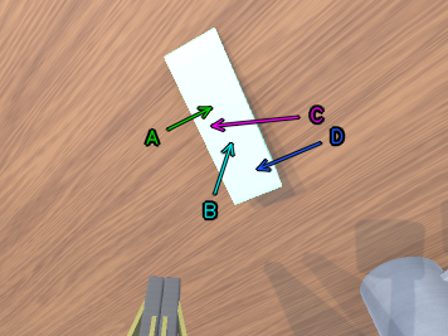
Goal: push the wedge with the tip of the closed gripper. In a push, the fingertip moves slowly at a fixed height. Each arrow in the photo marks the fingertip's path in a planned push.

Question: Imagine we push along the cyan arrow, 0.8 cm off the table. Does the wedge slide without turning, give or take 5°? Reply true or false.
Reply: false
